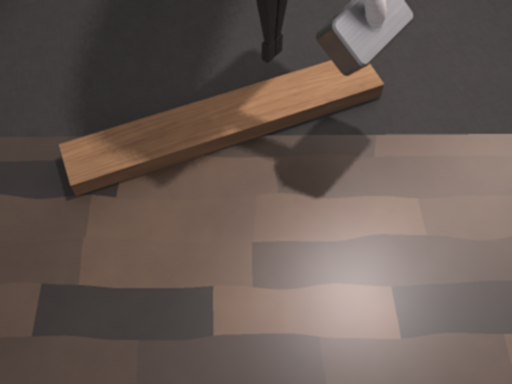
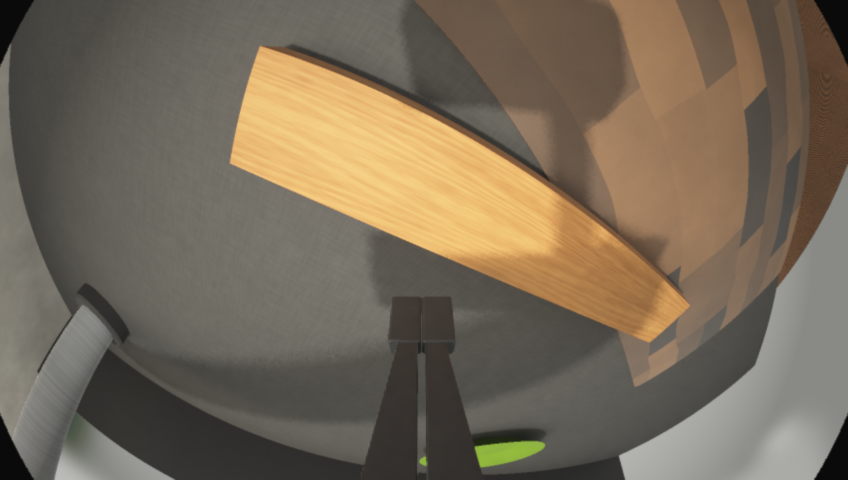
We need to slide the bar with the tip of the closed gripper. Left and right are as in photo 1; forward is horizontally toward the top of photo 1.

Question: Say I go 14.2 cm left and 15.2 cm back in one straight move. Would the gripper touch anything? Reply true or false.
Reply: false
